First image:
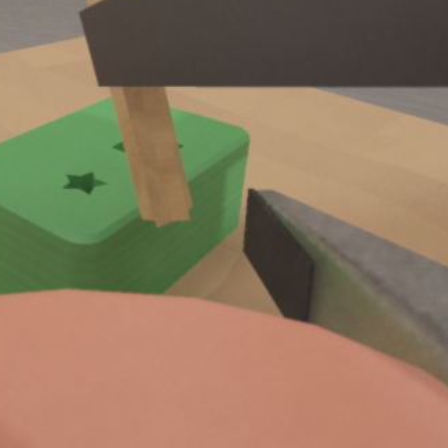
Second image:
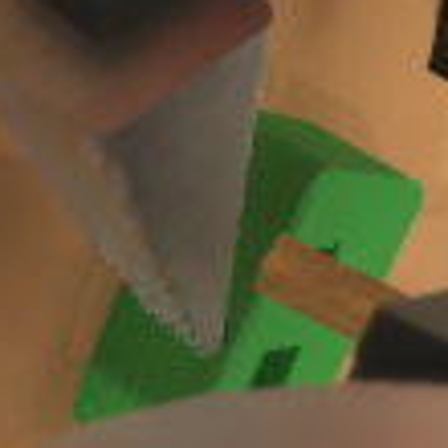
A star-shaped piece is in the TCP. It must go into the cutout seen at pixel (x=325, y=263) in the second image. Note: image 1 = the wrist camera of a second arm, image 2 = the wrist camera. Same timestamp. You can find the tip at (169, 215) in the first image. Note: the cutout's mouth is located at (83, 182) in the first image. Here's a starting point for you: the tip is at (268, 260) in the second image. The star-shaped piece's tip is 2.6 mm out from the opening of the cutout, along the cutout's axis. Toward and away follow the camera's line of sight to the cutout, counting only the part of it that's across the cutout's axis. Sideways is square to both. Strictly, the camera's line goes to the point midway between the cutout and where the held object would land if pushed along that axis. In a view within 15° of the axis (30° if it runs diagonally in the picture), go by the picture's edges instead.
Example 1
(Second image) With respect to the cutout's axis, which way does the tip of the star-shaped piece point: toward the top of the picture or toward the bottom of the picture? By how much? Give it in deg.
down, 6.5 degrees

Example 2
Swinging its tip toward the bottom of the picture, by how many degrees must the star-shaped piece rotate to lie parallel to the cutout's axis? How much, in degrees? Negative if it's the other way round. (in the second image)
-6.5

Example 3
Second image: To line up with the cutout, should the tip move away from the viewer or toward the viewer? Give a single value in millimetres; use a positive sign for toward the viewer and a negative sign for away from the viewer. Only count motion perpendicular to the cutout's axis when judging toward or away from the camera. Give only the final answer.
-27.5

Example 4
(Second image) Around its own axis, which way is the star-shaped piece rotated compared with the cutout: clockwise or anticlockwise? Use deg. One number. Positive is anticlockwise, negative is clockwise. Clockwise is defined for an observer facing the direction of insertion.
26.5

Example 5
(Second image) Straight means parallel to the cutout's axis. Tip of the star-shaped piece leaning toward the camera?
Yes

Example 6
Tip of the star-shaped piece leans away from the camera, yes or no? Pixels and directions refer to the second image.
No
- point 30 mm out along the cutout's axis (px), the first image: (85, 75)
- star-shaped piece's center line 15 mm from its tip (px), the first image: (154, 155)
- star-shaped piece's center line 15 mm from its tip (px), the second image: (339, 295)
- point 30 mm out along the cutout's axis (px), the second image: (437, 333)
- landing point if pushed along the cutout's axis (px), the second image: (259, 253)
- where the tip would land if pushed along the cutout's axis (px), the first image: (168, 225)
